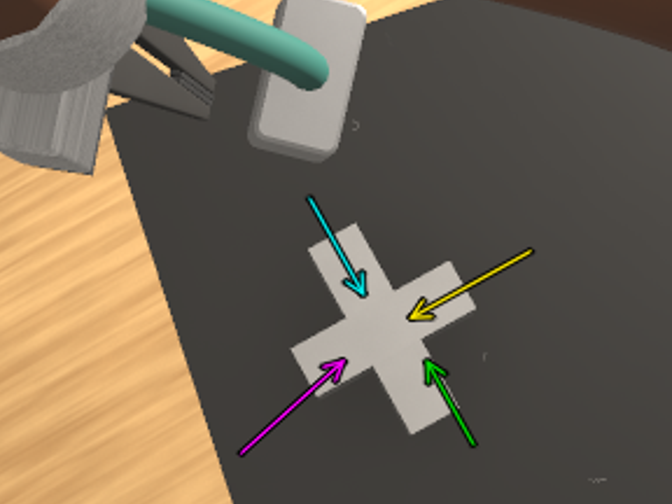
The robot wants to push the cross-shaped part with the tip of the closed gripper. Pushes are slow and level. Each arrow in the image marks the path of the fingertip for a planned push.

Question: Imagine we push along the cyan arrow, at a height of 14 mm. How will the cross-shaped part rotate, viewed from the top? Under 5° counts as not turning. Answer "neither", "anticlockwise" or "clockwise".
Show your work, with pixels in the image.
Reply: The push goes from (309, 198) to (363, 293).
In the image, it goes mostly down.
The center of mass is at (383, 331).
The push's line passes through the center of mass.
Pushing down, through the center of mass, slides it with almost no turn.
Answer: neither
